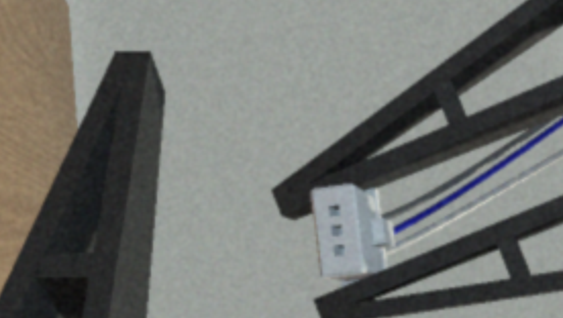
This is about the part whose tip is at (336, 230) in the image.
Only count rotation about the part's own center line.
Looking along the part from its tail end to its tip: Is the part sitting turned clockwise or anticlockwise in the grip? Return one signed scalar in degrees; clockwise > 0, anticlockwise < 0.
-14

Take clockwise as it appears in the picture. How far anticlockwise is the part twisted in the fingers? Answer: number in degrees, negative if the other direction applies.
-14

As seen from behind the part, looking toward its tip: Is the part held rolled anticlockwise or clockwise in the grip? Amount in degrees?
14 degrees anticlockwise

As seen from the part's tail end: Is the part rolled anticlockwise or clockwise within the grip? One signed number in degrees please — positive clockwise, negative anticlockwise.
-14
